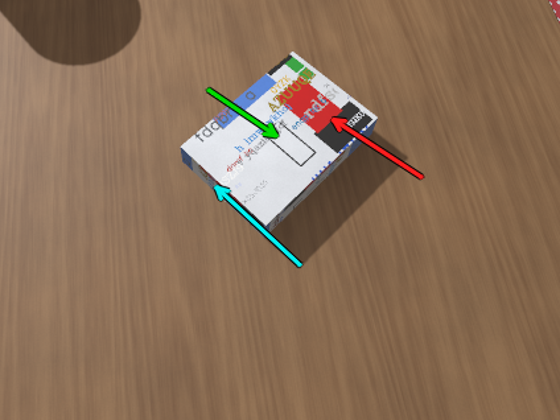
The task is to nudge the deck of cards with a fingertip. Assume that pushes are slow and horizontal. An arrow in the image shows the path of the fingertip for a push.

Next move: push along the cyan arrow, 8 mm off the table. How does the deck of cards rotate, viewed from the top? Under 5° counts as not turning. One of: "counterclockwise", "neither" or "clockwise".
clockwise
